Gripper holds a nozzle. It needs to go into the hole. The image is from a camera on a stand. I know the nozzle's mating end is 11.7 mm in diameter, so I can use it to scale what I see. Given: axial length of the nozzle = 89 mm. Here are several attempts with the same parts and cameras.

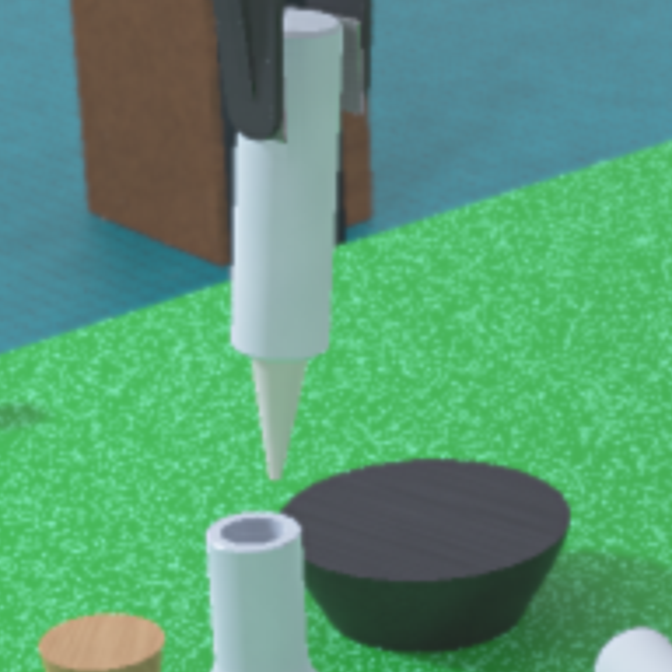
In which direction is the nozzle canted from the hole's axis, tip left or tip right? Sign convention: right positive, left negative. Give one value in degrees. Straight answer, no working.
-5
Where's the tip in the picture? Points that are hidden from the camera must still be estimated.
x=275, y=478
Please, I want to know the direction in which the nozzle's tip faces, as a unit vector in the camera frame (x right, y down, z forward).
[-0.03, 0.88, 0.48]

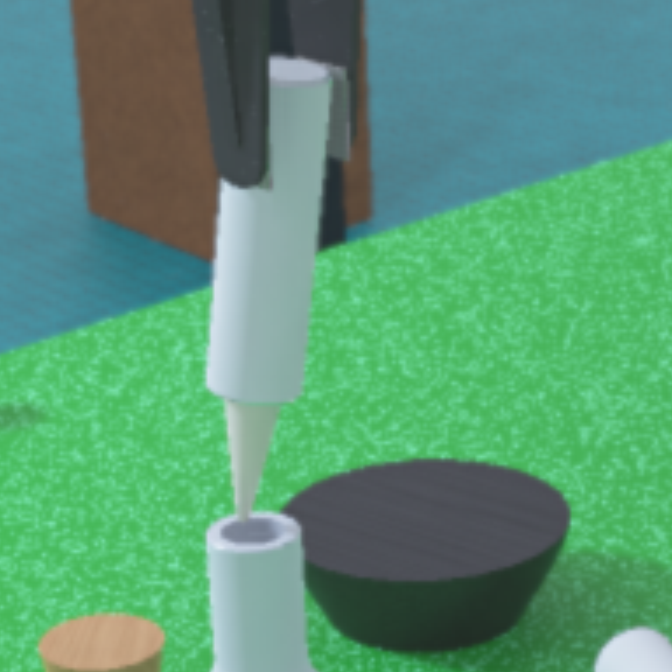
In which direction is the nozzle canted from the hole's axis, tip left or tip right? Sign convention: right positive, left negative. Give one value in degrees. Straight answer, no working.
-8
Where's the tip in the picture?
x=242, y=520
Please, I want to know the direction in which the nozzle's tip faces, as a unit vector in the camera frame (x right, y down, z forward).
[-0.08, 0.88, 0.47]

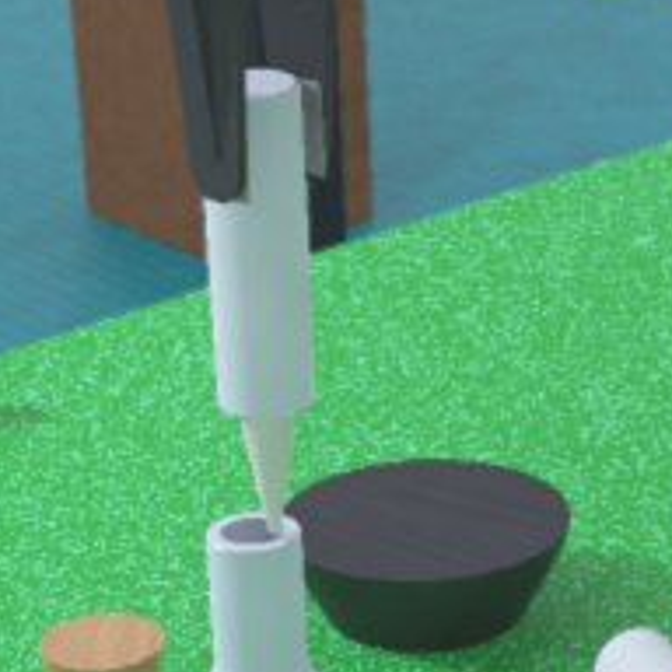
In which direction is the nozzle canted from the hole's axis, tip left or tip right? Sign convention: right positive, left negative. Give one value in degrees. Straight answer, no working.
0
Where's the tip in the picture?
x=274, y=530
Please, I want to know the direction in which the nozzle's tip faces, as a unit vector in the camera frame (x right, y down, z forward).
[0.06, 0.86, 0.51]

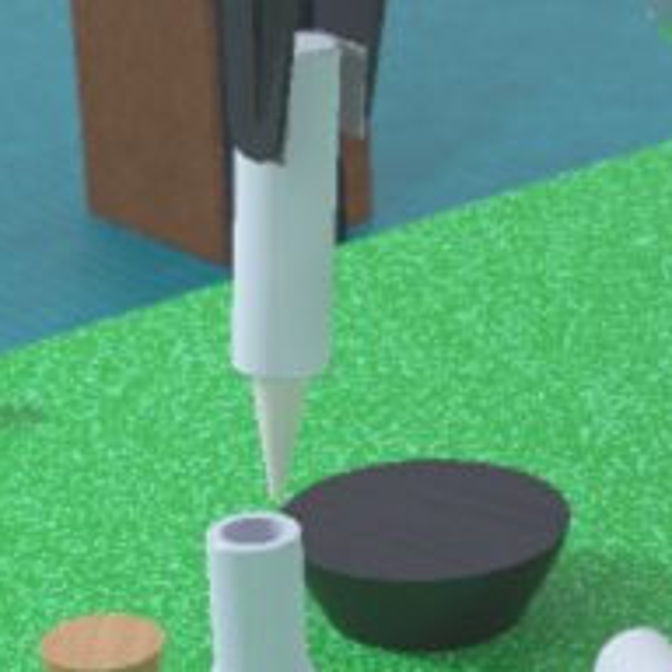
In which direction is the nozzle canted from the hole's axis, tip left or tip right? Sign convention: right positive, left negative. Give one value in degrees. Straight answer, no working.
-5
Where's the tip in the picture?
x=277, y=499
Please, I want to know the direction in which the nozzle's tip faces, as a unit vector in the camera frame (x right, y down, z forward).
[-0.02, 0.89, 0.45]
